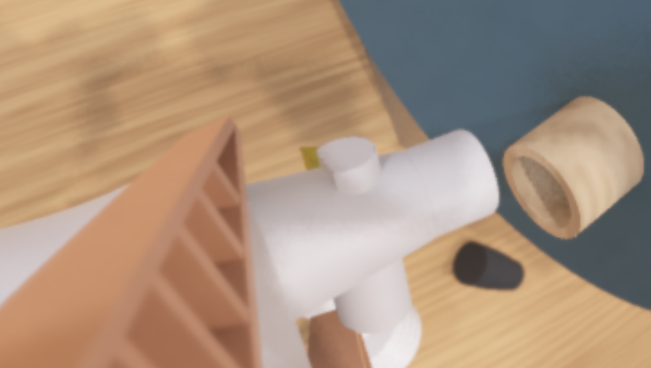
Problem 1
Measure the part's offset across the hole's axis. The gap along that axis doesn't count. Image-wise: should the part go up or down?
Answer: Down
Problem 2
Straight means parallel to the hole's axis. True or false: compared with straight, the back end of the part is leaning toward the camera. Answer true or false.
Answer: false
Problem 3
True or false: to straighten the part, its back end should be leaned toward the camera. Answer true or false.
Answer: true
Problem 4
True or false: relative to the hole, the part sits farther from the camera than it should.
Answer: False
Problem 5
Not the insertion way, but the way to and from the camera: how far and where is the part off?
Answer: 7 mm too close to the camera
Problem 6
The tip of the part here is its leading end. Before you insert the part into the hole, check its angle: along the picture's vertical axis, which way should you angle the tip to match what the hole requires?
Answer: Up
